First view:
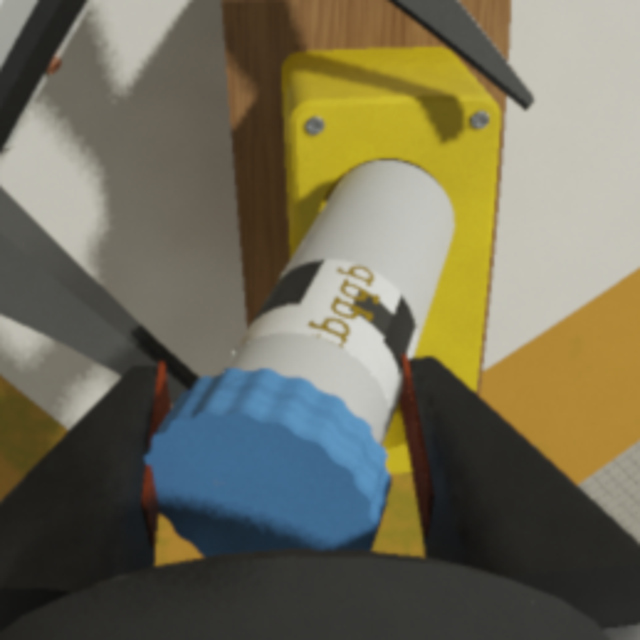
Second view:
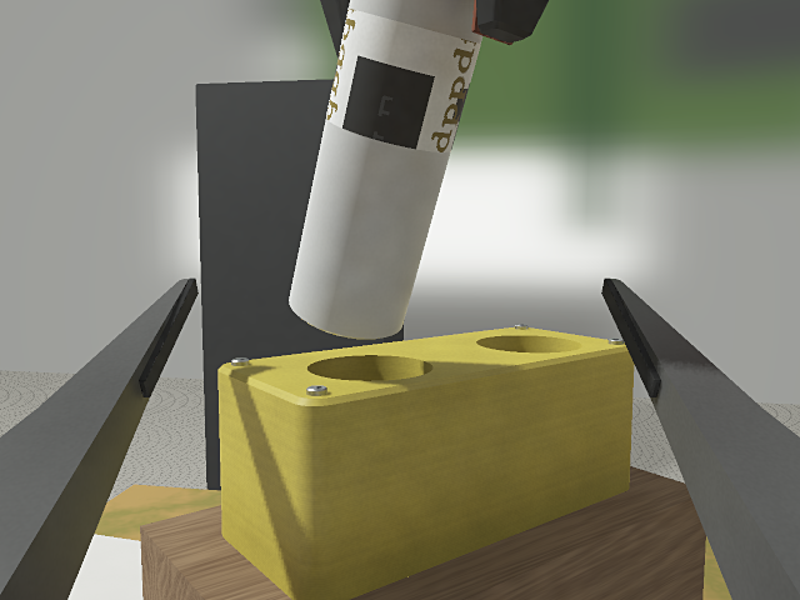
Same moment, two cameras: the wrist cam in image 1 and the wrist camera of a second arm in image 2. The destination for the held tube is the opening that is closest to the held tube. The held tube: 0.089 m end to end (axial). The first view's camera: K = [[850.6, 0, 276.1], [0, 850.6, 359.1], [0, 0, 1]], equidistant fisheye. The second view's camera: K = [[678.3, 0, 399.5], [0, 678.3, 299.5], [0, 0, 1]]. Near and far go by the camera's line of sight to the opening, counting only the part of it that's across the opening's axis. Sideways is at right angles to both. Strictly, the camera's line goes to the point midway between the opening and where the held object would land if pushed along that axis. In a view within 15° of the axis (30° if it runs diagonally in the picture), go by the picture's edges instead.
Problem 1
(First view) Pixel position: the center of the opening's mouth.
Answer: (384, 218)

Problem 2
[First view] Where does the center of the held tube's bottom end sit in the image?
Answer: (392, 216)

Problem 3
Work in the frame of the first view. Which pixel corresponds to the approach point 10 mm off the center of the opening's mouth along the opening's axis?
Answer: (390, 237)

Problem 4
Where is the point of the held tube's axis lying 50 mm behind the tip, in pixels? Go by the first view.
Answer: (331, 346)

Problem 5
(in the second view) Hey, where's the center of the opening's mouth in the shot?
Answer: (370, 366)

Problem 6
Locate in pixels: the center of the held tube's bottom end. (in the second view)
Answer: (345, 314)

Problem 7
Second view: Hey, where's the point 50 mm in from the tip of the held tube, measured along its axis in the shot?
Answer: (396, 105)

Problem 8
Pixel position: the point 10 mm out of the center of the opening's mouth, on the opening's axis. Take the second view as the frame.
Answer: (370, 327)

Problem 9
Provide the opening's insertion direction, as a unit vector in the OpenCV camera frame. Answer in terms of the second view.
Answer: [0.00, 0.99, 0.10]

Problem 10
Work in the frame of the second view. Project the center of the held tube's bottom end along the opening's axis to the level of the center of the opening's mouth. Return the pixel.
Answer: (346, 370)

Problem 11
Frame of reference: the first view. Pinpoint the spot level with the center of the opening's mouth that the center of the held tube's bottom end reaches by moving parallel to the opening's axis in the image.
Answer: (383, 190)

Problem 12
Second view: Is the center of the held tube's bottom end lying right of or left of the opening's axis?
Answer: left

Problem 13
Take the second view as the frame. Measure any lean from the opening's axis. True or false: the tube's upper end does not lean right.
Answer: false

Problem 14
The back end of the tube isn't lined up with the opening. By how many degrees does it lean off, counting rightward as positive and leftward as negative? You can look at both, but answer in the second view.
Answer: +13°

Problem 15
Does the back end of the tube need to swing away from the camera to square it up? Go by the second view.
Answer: Yes

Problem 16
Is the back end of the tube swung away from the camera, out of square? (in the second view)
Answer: No

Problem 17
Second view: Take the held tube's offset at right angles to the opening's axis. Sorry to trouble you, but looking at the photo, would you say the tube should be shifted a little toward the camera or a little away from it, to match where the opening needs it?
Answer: away

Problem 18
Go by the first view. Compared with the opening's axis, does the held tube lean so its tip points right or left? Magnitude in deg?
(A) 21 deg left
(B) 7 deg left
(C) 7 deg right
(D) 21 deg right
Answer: D

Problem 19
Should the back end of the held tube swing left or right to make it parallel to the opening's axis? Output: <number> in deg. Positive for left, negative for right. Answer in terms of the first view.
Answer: -21
